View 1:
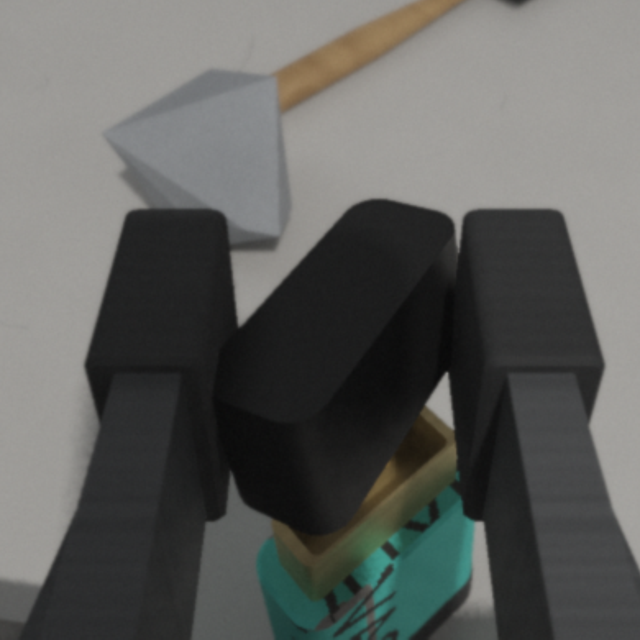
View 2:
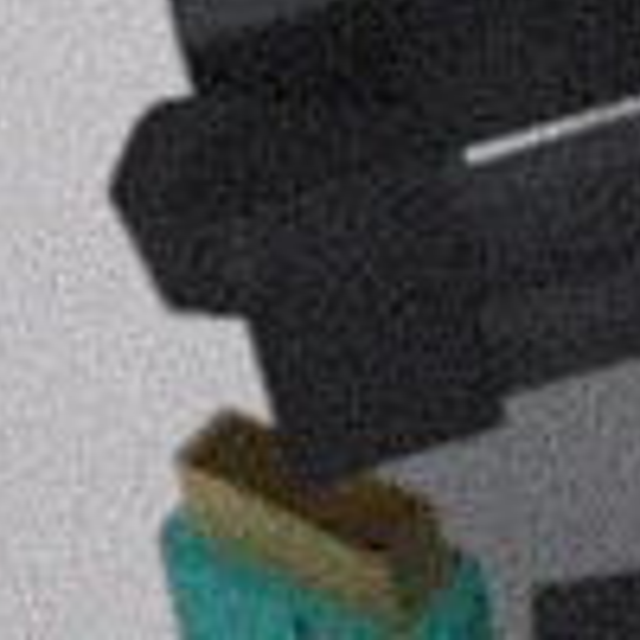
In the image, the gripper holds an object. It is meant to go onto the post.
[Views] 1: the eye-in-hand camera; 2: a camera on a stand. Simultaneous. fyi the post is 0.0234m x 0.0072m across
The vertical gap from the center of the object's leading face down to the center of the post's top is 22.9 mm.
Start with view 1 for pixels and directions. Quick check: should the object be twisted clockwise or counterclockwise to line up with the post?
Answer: clockwise
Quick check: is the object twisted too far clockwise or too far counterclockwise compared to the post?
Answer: counterclockwise
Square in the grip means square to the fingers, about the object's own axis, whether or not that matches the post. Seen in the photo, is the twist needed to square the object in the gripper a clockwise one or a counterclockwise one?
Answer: It's a counterclockwise twist.
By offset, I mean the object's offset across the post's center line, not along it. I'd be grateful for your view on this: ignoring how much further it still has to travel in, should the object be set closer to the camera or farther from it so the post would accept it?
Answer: farther
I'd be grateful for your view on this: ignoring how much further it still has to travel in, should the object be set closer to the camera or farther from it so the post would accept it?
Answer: farther
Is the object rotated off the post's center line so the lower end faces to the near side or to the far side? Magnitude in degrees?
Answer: Near side, 9.3 degrees
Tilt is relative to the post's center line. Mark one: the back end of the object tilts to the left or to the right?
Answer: left
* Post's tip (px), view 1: (367, 478)
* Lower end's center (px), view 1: (360, 405)
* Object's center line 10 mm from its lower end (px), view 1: (344, 327)
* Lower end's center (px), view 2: (328, 267)
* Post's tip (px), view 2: (304, 482)
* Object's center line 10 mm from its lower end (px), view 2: (294, 192)
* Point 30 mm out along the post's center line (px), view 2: (250, 222)
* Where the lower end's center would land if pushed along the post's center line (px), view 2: (367, 463)
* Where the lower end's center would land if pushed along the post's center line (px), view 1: (369, 523)
